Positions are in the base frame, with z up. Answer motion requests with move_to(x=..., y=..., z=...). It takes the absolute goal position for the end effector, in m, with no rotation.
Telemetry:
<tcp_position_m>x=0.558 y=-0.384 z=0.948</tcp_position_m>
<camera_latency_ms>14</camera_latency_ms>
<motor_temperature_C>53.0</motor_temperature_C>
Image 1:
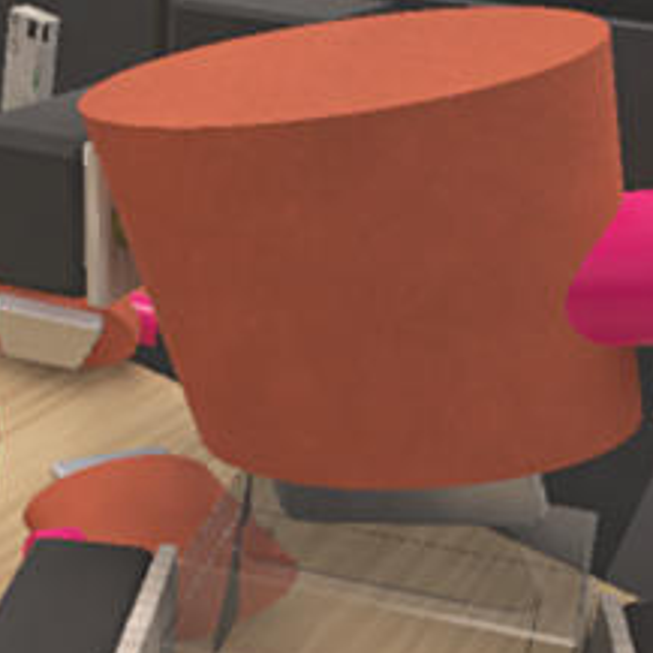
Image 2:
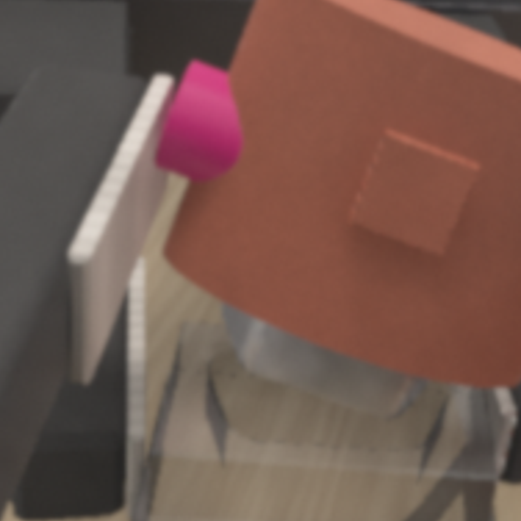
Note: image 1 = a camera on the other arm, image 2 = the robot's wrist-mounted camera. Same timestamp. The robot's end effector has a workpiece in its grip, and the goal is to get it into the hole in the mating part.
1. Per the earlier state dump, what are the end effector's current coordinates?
x=0.558 y=-0.384 z=0.948

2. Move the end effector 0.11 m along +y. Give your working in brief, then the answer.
Now at x=0.558 y=-0.384 z=0.948
Move by x=0.000 y=0.110 z=0.000
x: 0.558 + 0.000 = 0.558
y: -0.384 + 0.110 = -0.274
z: 0.948 + 0.000 = 0.948
=> move_to(x=0.558, y=-0.274, z=0.948)
